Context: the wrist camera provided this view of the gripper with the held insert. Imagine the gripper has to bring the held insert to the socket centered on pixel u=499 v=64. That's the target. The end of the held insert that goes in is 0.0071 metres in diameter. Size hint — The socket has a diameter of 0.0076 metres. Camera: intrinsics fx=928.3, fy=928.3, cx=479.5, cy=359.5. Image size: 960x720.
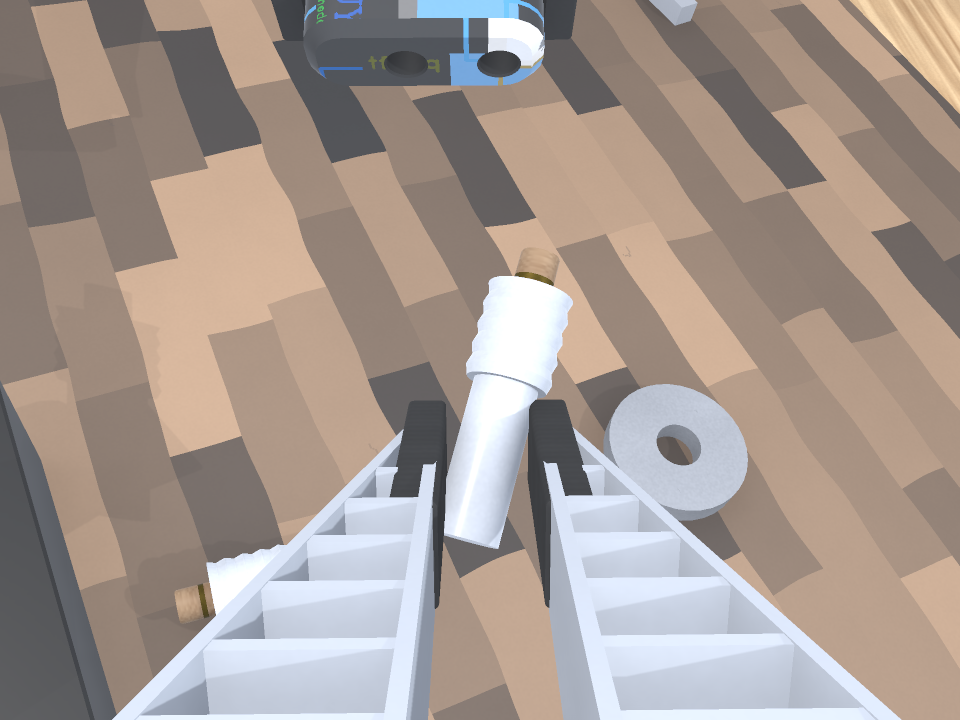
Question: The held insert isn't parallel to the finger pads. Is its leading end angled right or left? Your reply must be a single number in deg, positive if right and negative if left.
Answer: +16
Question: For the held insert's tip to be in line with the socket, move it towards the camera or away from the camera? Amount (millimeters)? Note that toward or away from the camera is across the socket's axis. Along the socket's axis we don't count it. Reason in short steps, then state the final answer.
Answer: Leading end at [540, 255], socket at [499, 64]
Gap along the axis ≈ 39.7 mm
Pushed straight in, it lands at [535, 65]
Its miss has a component of 2.6 px away from the camera
Scale that way ≈ 3.19 px/mm
Offset = 2.6 / 3.19 = 0.8 mm
=> Towards, 0.8 mm
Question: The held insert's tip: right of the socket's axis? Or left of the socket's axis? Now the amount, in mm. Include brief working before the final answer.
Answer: Leading end at [540, 255], socket at [499, 64]
Gap along the axis ≈ 39.7 mm
Pushed straight in, it lands at [535, 65]
Its miss has a component of 36.0 px right
Scale that way ≈ 5.24 px/mm
Offset = 36.0 / 5.24 = 6.9 mm
=> Right, 6.9 mm
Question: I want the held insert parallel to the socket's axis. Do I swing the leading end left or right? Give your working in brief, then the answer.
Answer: Leading end at [540, 255]
50 mm back along its center line: [467, 530]
If it were straight, that would be at [549, 539]
The difference has a component of 82.2 px left
At about 6.1 px/mm, that's 82.2 / 6.1 = 13.5 mm
Its tail end leans asin(13.5 / 50) = 16° that way, so its leading end points right
=> Left
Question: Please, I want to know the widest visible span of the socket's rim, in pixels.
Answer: 40 px
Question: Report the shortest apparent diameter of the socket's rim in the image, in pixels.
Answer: 24 px
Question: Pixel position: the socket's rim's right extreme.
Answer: [518, 63]
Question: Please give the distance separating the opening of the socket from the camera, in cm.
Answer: 18.6 cm
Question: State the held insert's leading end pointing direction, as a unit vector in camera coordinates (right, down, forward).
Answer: [0.26, -0.94, 0.23]
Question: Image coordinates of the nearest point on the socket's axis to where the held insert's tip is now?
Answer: [502, 254]
